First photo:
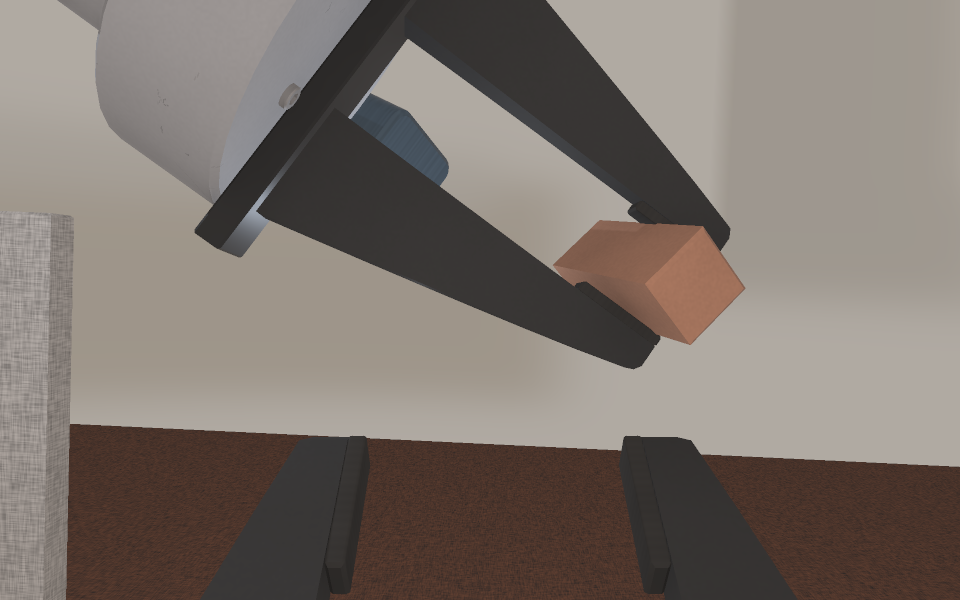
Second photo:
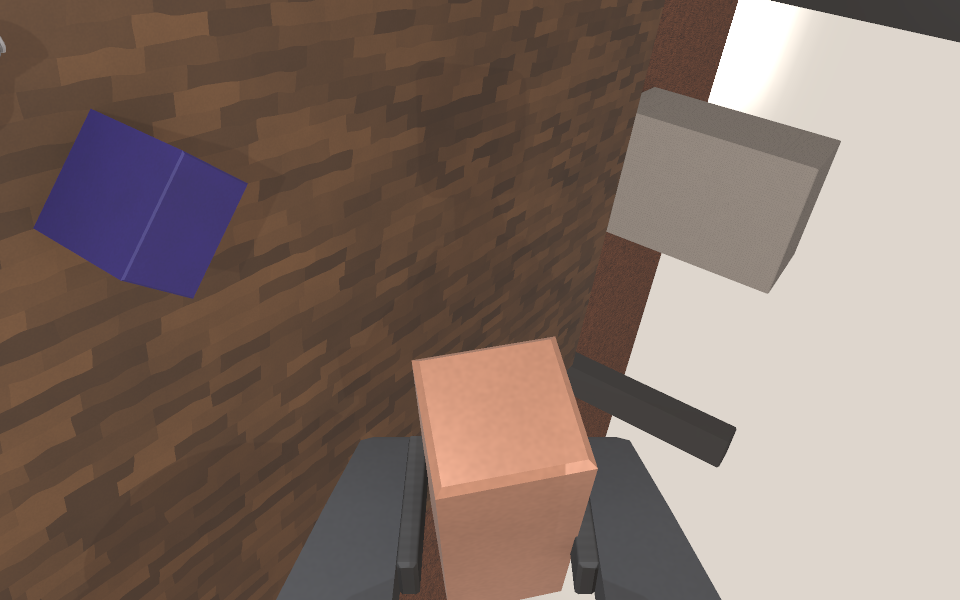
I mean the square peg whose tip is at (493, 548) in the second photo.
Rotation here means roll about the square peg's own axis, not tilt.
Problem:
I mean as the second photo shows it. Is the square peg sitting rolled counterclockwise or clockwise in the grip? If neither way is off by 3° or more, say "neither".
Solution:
Counterclockwise
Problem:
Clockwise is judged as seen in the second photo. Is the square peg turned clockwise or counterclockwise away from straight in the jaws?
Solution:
Counterclockwise
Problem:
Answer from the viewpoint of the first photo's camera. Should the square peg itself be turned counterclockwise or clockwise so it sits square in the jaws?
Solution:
Counterclockwise
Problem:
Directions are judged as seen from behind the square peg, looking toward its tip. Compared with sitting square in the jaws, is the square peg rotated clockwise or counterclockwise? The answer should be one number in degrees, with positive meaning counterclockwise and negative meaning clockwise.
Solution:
+11
